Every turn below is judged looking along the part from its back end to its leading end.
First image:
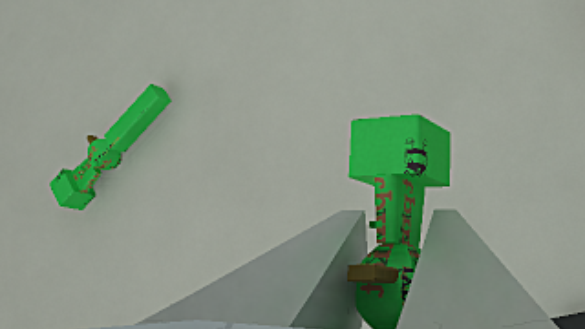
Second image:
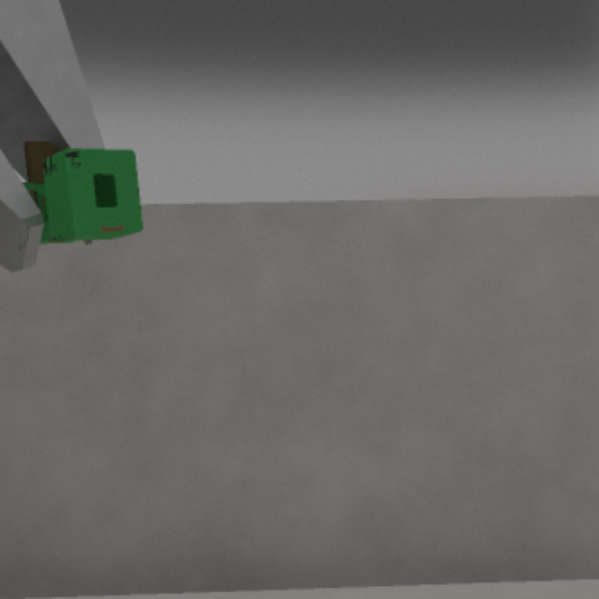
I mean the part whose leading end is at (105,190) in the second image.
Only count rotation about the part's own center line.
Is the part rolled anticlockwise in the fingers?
Yes

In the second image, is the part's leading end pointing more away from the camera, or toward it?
Toward
